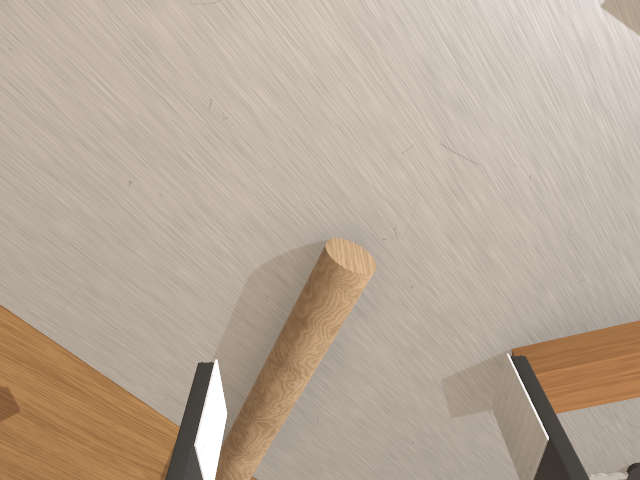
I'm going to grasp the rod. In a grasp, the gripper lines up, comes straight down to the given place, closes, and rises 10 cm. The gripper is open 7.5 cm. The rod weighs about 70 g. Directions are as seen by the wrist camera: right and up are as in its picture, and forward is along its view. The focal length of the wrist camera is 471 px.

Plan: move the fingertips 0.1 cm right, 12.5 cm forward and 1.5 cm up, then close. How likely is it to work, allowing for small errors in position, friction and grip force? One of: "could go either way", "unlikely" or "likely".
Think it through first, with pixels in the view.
Open fingertips: (272, 286) and (411, 283)
Their height above the table: 0.5 cm
Way in: clear.
The fingers overlap it by 2.2 cm from their tips.
Width at the pads: 4.1 cm
Once gripped, the pads press on it head-on.
Weight: about 70 g
Center of mass: (281, 380), 7.0 cm horizontally from the middle of where it's gripped
The pads can hold that.
Answer: likely

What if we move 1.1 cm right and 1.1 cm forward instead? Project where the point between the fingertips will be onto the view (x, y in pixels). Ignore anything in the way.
(393, 373)

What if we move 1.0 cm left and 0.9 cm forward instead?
(324, 375)

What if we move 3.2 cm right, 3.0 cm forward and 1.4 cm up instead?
(448, 316)

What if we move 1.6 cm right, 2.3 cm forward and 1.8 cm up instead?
(405, 307)

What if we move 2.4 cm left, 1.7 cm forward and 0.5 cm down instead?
(277, 384)

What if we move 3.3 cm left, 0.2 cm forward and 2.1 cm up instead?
(239, 305)

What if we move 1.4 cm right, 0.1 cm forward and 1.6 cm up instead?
(412, 326)
